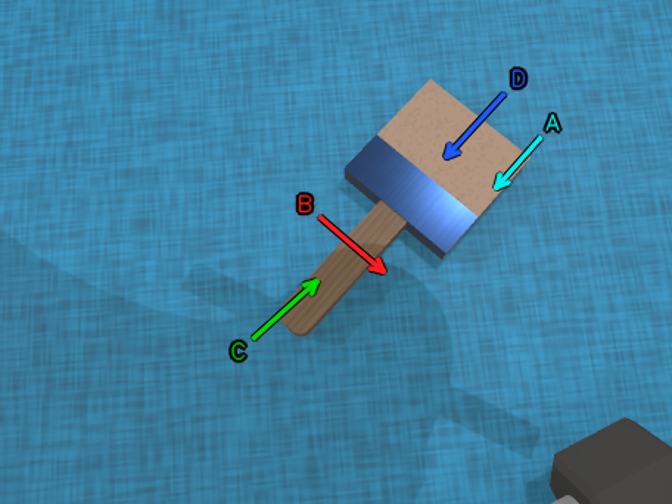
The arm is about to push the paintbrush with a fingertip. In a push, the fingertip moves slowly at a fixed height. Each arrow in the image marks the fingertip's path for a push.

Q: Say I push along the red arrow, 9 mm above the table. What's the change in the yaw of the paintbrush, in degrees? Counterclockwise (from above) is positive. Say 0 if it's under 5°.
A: 24
